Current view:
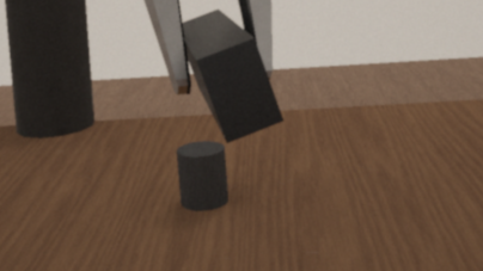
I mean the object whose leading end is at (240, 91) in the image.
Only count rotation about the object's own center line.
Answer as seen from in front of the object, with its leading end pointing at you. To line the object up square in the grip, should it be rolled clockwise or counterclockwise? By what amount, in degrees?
Clockwise, 16°
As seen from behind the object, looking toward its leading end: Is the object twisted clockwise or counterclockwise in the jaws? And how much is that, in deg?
Clockwise, 16°
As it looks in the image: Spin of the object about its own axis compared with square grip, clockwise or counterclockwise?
Counterclockwise
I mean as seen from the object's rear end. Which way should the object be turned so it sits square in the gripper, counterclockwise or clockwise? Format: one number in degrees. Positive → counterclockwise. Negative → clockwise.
16
